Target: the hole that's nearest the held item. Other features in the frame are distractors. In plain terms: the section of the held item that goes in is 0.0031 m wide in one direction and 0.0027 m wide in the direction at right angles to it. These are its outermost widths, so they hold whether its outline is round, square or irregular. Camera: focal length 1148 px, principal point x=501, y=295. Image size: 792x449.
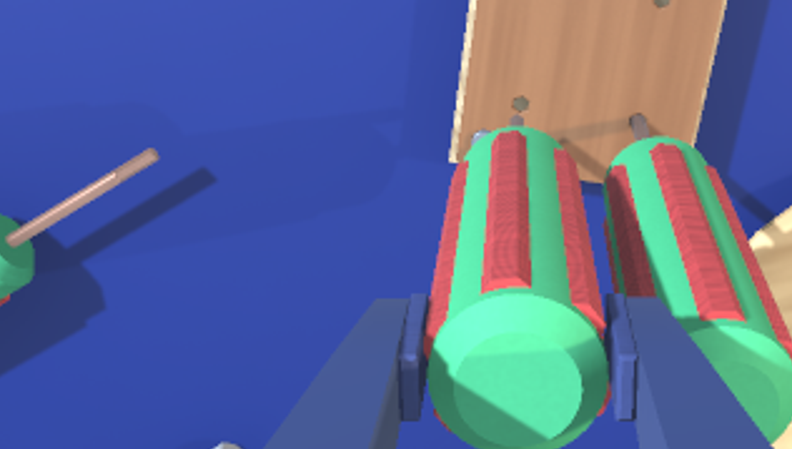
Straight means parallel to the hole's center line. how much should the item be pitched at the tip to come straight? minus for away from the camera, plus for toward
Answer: +4°
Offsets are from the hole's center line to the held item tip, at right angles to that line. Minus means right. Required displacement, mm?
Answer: -0.8 mm
